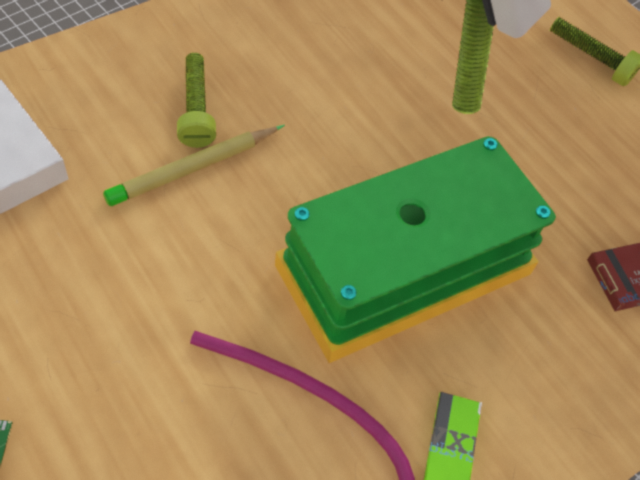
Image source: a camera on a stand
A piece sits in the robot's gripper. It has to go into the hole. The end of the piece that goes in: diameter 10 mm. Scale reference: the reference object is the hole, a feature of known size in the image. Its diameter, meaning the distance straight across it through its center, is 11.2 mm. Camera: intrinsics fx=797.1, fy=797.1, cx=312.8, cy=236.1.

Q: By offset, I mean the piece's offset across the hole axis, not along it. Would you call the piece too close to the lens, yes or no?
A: Yes
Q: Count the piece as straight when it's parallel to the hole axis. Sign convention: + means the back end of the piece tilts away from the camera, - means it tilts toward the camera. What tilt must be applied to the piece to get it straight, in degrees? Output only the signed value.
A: -11
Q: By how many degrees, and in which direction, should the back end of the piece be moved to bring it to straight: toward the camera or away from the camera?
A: 11°, toward the camera
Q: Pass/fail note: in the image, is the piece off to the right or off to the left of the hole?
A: Off to the right
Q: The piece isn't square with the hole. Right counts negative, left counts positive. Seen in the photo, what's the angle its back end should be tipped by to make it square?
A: -10°
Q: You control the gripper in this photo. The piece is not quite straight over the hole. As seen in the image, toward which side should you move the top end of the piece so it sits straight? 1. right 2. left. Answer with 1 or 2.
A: 1
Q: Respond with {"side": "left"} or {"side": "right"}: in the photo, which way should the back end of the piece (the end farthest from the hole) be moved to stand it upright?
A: {"side": "right"}
